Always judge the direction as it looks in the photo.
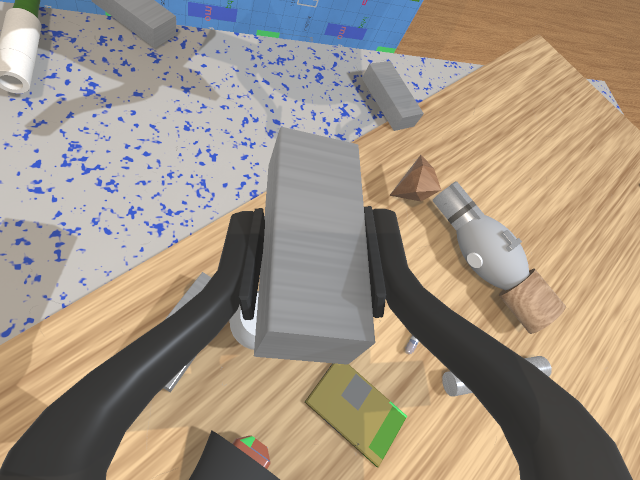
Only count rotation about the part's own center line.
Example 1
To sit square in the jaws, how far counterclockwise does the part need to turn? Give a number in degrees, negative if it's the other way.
18

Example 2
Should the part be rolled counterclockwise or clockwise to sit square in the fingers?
counterclockwise
